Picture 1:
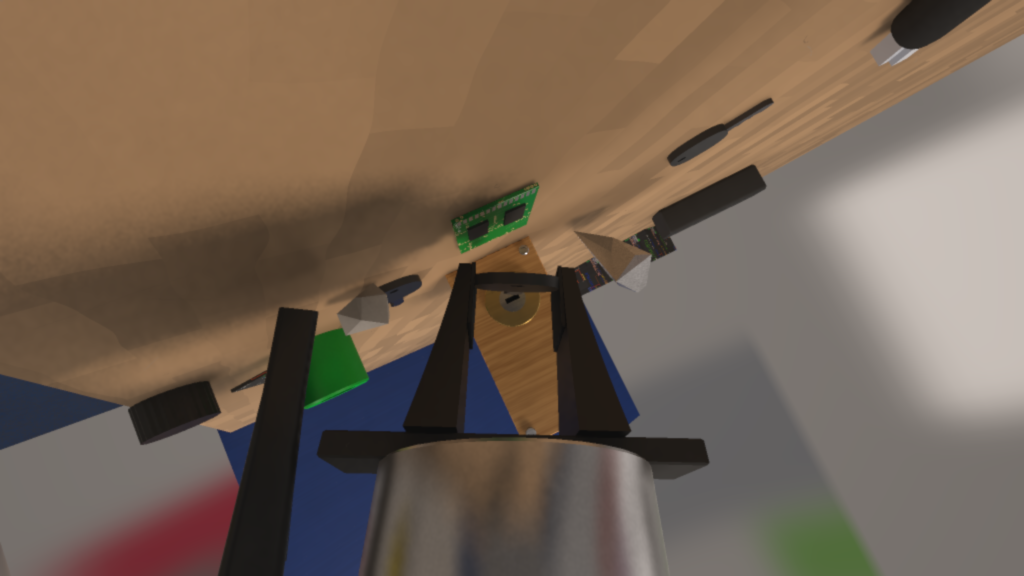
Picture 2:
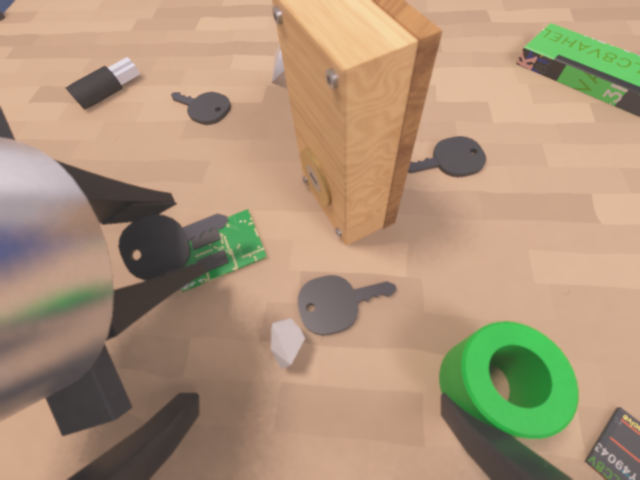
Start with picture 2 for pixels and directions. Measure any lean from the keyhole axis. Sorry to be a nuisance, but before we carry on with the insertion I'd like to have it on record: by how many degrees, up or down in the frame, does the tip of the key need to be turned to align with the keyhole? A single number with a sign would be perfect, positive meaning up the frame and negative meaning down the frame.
+2°

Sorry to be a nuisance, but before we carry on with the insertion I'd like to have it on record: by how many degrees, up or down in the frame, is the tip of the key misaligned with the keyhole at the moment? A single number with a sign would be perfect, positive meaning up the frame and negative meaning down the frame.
-2°

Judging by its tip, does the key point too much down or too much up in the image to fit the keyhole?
down

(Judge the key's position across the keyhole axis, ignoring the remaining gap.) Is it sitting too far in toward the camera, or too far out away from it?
Too far in toward the camera

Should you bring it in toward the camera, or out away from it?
Out away from it
